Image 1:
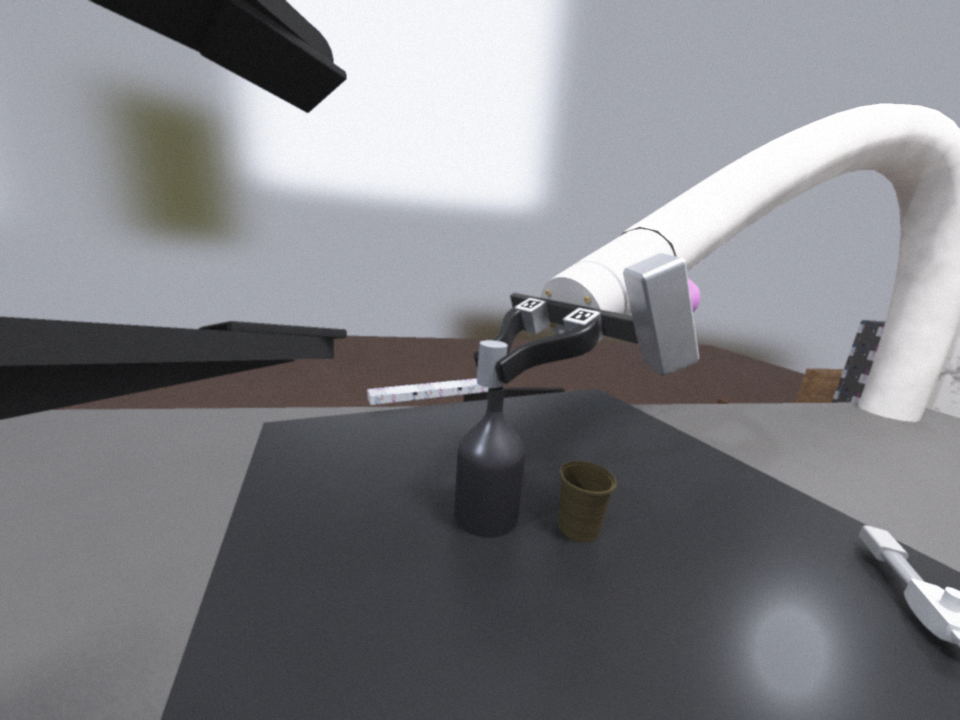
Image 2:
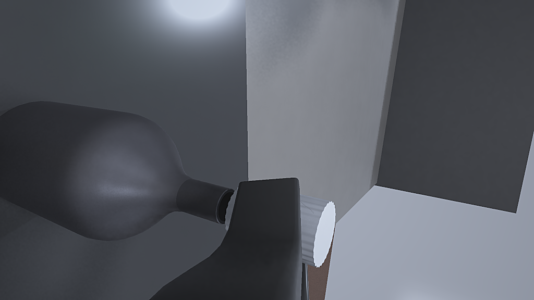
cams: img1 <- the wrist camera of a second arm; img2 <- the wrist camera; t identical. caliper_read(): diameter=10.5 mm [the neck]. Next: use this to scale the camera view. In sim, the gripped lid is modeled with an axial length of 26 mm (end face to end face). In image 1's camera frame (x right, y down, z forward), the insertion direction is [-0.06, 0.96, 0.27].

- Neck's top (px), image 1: (496, 387)
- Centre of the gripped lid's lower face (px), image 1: (489, 383)
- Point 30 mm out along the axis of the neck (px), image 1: (500, 341)
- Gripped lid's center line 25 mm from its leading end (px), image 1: (493, 344)
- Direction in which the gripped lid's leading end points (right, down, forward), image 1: [-0.08, 0.95, 0.29]
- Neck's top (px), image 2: (227, 206)
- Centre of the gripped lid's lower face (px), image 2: (242, 210)
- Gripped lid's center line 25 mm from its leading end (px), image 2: (323, 233)
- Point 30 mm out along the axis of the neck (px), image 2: (329, 236)
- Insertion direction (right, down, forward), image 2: [-0.88, -0.15, 0.45]
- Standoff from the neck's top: 2.5 mm
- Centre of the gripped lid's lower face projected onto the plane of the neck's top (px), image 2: (235, 208)
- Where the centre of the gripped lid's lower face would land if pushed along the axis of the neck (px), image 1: (489, 386)

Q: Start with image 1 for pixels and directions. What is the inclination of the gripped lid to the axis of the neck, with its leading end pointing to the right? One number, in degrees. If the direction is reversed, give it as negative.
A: -1

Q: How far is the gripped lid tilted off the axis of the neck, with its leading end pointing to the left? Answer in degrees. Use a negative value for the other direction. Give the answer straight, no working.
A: 1

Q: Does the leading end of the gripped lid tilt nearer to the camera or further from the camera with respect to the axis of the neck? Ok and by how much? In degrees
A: Further, 1°

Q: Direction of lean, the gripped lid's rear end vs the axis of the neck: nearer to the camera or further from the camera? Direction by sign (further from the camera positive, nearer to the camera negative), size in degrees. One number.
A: -1

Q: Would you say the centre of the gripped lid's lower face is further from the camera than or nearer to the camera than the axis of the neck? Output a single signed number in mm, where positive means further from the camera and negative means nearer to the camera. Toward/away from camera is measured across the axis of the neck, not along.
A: 0.6

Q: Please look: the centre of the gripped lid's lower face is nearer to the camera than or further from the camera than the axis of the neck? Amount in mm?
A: Further, 0.6 mm
